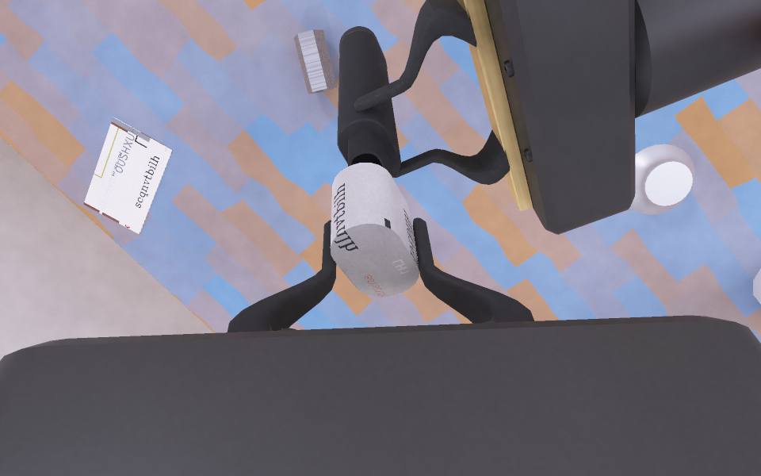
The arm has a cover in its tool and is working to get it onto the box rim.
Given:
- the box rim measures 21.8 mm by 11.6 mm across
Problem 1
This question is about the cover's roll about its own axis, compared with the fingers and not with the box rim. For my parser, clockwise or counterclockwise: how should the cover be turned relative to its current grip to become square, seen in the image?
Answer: clockwise
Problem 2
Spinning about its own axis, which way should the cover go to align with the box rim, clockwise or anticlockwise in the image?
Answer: It should go clockwise.
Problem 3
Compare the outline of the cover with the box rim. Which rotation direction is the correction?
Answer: Clockwise
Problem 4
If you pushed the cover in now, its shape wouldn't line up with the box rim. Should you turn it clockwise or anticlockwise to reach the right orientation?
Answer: Turn it clockwise.
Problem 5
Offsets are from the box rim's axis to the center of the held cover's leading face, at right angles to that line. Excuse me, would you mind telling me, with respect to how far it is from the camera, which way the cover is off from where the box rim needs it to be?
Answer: Too near the camera
